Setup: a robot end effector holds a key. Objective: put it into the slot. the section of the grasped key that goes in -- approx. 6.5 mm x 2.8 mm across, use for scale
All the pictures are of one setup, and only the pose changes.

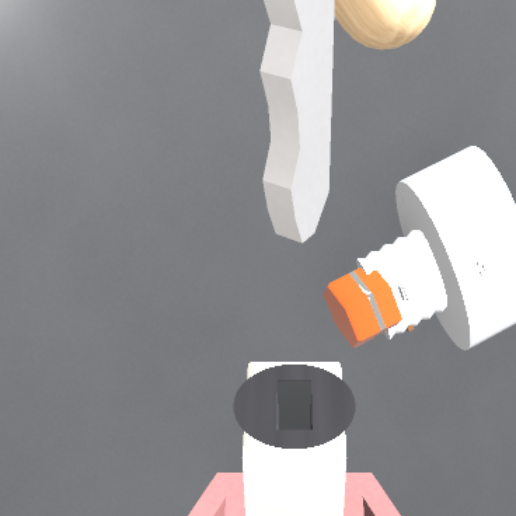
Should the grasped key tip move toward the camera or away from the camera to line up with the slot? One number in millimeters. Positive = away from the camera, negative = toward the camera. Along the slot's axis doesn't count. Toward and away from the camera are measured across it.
0.1
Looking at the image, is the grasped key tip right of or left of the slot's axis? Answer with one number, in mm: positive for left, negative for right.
-0.1
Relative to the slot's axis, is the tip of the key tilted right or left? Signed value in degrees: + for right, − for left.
0
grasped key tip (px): (295, 233)
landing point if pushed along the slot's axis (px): (295, 404)
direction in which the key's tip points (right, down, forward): [0.00, 0.77, 0.63]
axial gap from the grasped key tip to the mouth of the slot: 20.6 mm

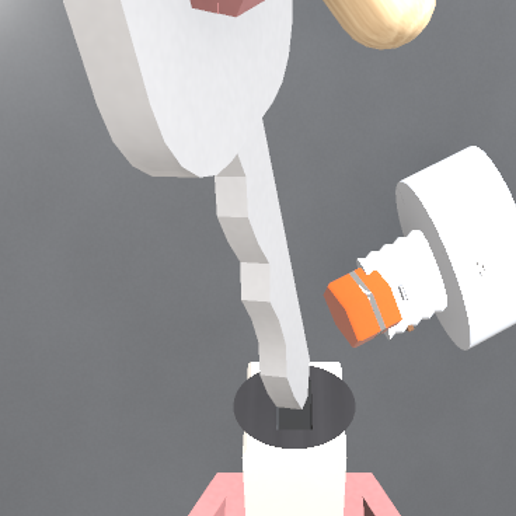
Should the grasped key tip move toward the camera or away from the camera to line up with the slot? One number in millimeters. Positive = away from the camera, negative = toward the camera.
0.0
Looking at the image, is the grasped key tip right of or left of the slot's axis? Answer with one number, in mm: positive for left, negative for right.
0.2
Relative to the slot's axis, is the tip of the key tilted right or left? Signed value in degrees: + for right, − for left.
9
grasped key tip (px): (292, 401)
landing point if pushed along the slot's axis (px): (292, 404)
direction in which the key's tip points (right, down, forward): [0.16, 0.76, 0.63]
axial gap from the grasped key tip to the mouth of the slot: 0.4 mm

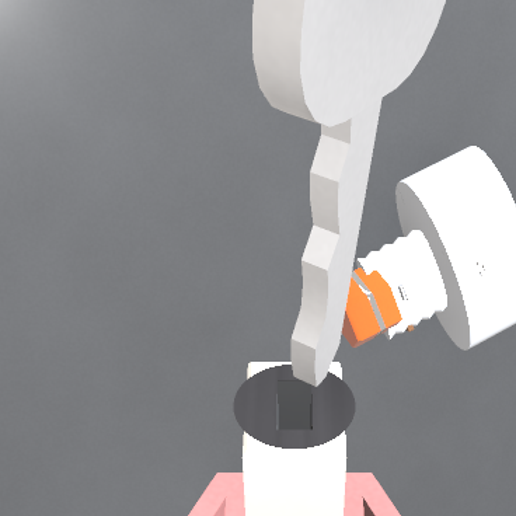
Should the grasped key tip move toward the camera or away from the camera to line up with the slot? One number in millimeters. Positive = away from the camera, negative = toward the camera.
-3.2
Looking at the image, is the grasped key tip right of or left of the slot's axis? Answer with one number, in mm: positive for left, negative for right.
-1.5
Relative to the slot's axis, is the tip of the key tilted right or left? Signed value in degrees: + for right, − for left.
-6
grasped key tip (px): (309, 376)
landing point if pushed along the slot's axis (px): (309, 383)
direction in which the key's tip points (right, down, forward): [-0.11, 0.79, 0.60]
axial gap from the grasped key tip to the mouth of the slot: 0.9 mm

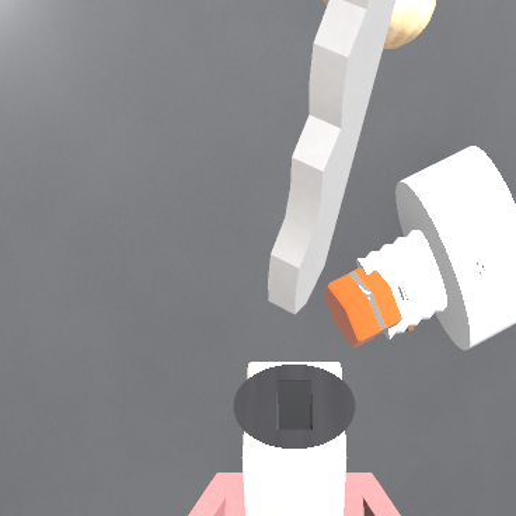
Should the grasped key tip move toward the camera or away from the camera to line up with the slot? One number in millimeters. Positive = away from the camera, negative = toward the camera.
2.4
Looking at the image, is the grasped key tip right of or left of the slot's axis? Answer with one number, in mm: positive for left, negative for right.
0.7
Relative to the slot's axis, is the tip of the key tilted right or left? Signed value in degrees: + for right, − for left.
-11
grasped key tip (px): (287, 302)
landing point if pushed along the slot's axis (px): (287, 421)
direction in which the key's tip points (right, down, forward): [-0.19, 0.75, 0.64]
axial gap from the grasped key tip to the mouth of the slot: 14.9 mm

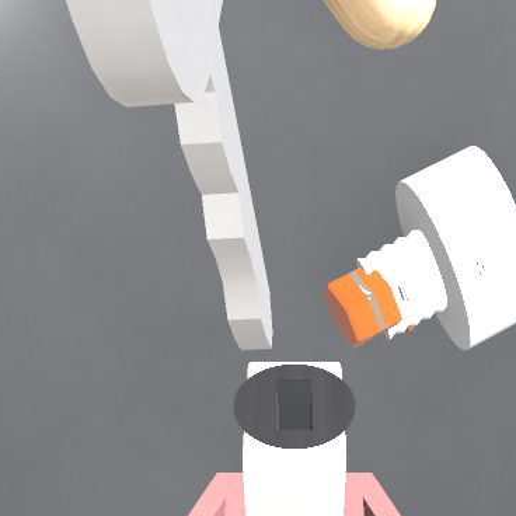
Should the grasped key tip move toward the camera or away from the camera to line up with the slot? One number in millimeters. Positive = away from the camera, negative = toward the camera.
3.9
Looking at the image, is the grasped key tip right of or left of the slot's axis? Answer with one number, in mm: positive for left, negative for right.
3.5
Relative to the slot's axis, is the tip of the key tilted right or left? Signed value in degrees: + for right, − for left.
7
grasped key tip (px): (256, 341)
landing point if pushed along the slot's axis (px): (260, 432)
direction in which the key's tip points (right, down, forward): [0.11, 0.64, 0.76]
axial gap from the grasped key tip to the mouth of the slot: 11.7 mm
